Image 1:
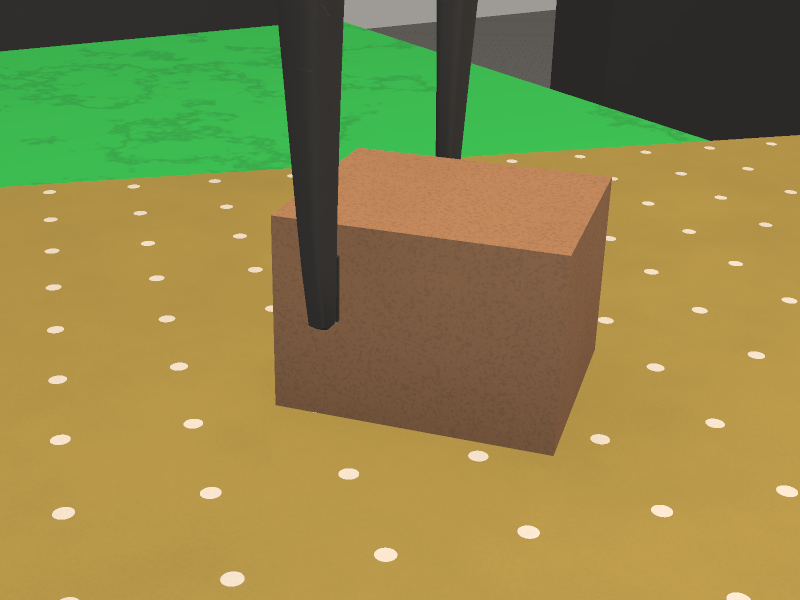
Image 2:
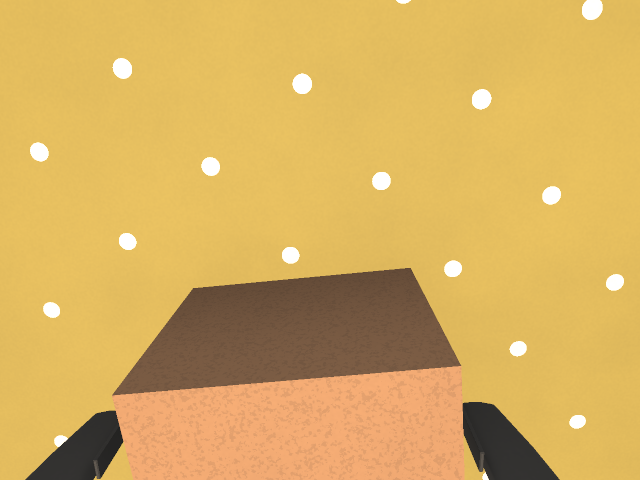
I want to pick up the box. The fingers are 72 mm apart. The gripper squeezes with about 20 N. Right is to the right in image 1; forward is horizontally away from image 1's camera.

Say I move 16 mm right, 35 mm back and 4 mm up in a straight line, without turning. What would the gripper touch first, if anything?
The box
